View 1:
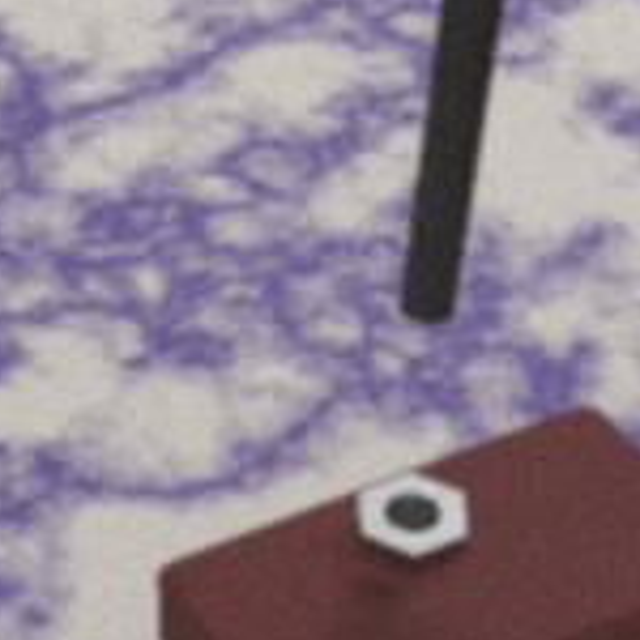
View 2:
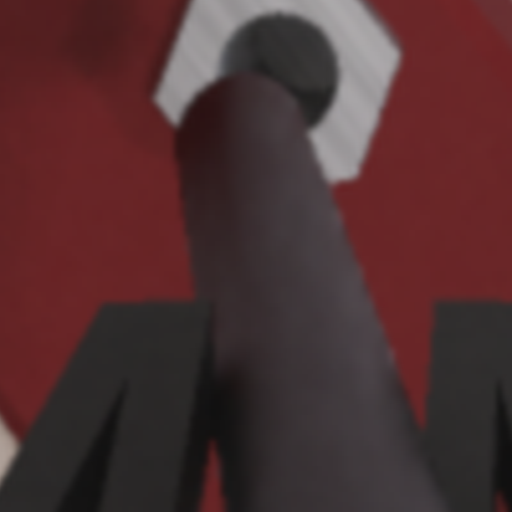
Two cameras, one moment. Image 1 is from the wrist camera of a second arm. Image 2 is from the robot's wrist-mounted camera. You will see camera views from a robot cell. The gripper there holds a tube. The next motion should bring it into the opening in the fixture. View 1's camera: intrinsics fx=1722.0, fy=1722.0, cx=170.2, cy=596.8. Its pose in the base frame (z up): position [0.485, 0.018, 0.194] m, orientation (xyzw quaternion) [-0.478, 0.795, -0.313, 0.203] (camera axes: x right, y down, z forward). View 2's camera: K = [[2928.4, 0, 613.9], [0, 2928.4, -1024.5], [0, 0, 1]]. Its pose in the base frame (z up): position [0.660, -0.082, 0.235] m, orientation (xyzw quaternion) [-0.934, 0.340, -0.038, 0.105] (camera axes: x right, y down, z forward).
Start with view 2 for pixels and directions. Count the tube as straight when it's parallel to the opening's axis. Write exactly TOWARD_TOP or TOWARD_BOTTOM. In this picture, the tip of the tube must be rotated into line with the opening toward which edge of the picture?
TOWARD_BOTTOM
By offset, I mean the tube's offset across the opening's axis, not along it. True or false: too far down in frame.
False
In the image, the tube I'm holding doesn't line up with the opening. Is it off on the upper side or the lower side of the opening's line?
upper
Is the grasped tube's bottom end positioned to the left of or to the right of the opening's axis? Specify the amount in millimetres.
1.6 mm right
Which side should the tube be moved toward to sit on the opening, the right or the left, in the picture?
left
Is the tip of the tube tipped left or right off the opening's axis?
Left
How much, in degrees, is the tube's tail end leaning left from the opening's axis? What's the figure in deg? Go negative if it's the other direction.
-10
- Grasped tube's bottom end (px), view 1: [426, 310]
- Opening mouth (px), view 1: [412, 512]
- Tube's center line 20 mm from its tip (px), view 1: [449, 157]
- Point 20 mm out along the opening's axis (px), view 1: [424, 400]
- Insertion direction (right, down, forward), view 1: [0.02, 0.69, 0.72]
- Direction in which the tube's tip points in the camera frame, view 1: [-0.04, 0.80, 0.60]
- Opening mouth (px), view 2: [277, 76]
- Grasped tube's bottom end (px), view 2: [240, 141]
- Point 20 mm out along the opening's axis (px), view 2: [240, 124]
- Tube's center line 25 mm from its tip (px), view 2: [266, 244]
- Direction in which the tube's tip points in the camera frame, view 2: [-0.17, 0.19, 0.97]
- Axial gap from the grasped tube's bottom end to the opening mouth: 33.1 mm
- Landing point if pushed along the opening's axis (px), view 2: [302, 59]
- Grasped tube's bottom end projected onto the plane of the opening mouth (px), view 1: [406, 503]
